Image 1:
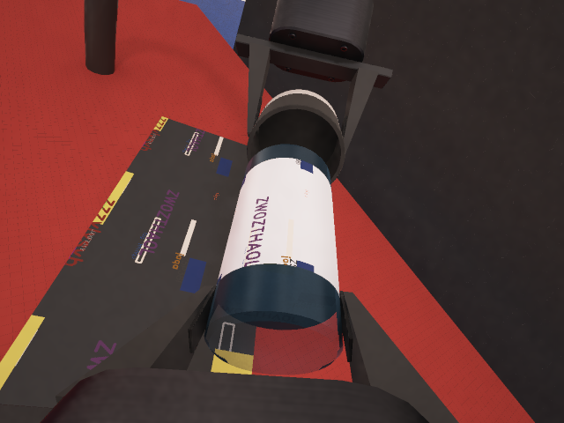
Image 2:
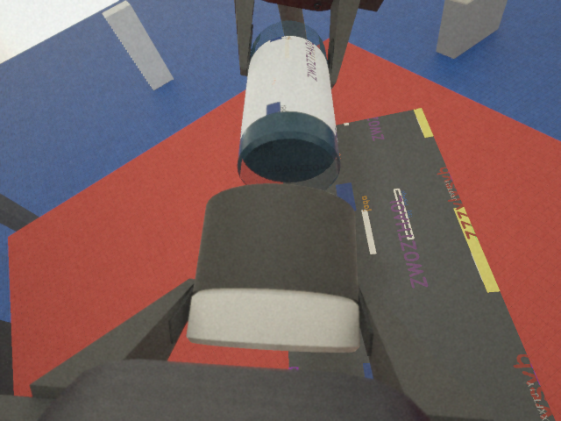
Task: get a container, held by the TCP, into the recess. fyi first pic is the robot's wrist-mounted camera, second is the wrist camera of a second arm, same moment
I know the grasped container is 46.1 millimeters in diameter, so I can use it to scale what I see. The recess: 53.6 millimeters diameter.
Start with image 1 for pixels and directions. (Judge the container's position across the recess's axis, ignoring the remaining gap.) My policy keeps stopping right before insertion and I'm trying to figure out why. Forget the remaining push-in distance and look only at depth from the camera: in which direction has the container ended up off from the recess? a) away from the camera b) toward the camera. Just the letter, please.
a

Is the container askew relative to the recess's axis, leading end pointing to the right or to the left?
Left

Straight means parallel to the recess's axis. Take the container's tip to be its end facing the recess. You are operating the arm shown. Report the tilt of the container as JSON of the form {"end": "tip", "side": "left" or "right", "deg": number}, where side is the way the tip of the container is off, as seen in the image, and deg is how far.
{"end": "tip", "side": "left", "deg": 1.9}

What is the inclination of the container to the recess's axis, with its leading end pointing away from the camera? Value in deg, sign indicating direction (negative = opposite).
-12.7

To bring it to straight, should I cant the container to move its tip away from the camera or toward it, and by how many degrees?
Tip away from the camera, 12.7°

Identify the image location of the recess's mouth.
[295, 155]

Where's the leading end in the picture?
[287, 179]

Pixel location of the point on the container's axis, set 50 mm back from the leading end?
[281, 251]

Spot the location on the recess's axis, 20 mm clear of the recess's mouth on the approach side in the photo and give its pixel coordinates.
[293, 168]

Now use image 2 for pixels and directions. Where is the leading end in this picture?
[288, 174]

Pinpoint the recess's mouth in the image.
[280, 215]

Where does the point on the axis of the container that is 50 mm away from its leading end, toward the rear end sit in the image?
[288, 102]

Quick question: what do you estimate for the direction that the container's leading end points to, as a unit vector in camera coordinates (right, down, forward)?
[-0.01, 0.83, -0.56]

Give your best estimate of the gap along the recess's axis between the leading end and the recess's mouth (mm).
22.1 mm

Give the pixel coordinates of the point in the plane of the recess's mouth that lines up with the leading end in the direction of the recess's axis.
[286, 220]

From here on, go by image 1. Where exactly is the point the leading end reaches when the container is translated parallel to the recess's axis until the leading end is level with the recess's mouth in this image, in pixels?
[289, 163]

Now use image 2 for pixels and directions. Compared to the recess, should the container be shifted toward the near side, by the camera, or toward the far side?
Toward the near side, 5.8 mm.

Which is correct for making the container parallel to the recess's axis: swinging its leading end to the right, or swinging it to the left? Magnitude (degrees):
Left, 2.1°
